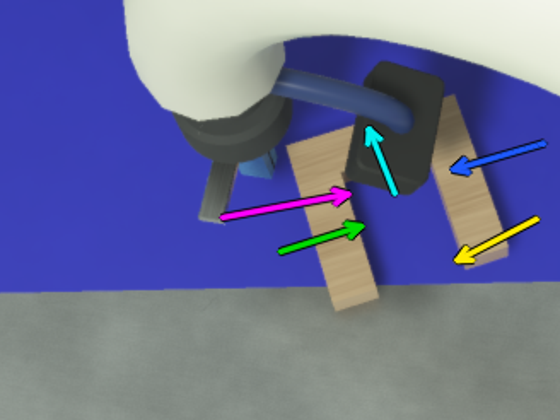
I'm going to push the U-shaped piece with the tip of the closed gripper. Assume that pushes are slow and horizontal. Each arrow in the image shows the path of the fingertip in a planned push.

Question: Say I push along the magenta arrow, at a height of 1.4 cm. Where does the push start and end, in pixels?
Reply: From [222, 217] to [348, 194]

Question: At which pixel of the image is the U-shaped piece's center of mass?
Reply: [392, 188]

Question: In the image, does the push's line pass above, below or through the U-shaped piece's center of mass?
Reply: Through it

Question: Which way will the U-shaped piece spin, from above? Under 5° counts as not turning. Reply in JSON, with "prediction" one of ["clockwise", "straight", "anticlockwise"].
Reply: {"prediction": "straight"}
